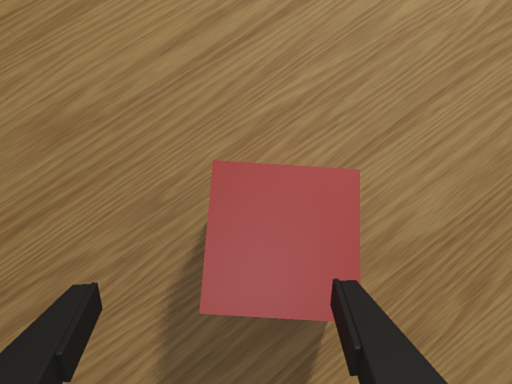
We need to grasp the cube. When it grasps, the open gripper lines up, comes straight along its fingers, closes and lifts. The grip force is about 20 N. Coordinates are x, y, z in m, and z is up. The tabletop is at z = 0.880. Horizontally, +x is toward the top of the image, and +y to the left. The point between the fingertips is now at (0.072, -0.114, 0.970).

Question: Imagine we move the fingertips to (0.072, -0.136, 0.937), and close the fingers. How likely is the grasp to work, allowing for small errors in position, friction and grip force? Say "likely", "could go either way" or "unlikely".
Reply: likely

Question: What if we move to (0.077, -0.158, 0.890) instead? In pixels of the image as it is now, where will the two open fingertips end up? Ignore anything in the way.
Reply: (235, 287) and (382, 284)

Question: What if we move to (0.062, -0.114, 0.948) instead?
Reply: (117, 321) and (321, 317)

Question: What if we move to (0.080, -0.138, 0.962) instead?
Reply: (176, 273) and (390, 270)

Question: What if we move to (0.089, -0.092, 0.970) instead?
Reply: (43, 244) and (268, 241)

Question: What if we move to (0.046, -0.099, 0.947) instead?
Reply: (76, 367) and (284, 362)
